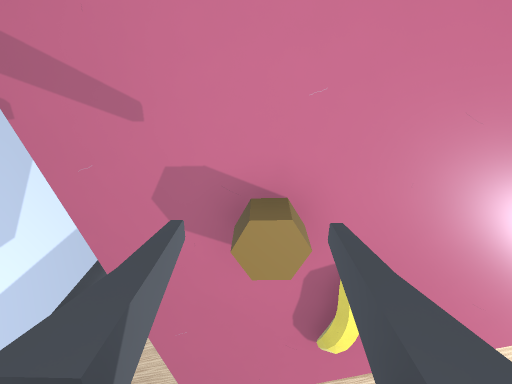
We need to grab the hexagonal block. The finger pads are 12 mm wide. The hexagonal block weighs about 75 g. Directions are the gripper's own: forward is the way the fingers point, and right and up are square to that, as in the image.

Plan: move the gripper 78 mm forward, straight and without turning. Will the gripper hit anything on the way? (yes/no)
yes

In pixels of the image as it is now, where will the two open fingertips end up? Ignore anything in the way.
(208, 179) and (306, 181)

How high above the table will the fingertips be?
-7 mm

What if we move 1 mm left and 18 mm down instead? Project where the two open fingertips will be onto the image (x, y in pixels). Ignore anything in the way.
(185, 255) and (323, 257)

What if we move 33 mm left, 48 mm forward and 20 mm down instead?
(158, 218) and (266, 220)

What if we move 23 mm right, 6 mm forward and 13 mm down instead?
(227, 243) and (362, 246)

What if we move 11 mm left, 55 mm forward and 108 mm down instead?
(197, 303) and (288, 305)
